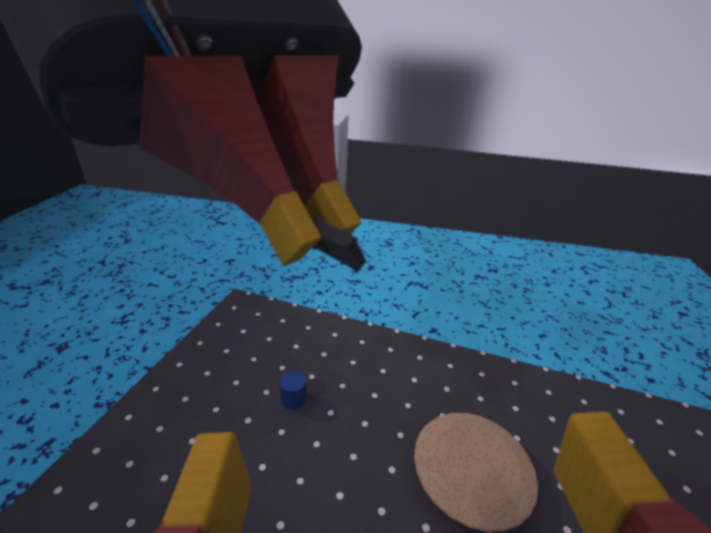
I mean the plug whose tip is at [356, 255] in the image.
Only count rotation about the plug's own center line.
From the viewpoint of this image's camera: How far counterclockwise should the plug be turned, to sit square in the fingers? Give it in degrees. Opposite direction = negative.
-29
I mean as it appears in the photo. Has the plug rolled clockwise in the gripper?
No
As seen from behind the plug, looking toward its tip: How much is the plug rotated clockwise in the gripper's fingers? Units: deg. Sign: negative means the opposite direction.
29
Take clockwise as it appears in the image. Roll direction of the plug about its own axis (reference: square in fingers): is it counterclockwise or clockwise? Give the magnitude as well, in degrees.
Counterclockwise, 29°
